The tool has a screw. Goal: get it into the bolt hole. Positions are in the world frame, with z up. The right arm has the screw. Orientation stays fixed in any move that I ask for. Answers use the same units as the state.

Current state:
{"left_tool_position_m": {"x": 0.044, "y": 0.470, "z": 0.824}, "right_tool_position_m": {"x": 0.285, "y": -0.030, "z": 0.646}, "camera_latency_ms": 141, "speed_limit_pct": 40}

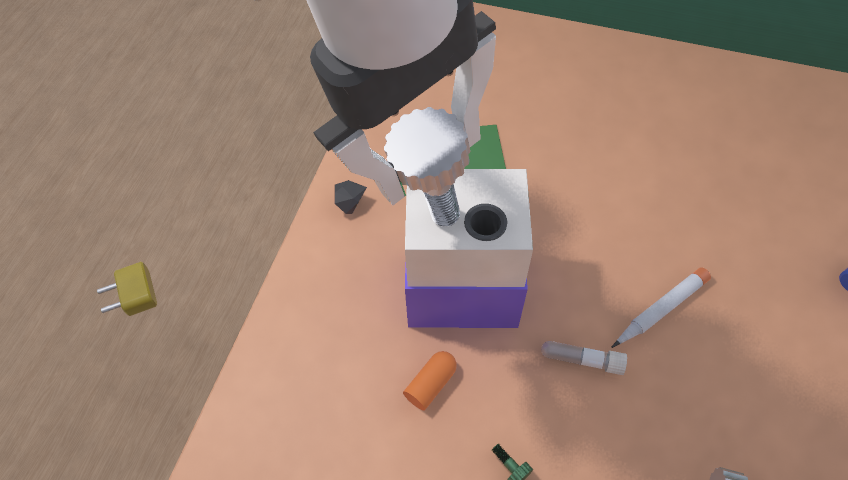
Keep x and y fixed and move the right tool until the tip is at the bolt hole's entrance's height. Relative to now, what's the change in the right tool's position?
{"x": 0.000, "y": 0.000, "z": -0.002}

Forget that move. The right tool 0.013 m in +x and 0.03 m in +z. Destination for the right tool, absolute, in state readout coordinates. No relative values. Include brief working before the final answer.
Now at {"x": 0.285, "y": -0.030, "z": 0.646}
Move by {"x": 0.013, "y": 0.000, "z": 0.030}
x: 0.285 + 0.013 = 0.298
y: -0.030 + 0.000 = -0.030
z: 0.646 + 0.030 = 0.676
Answer: {"x": 0.298, "y": -0.030, "z": 0.676}
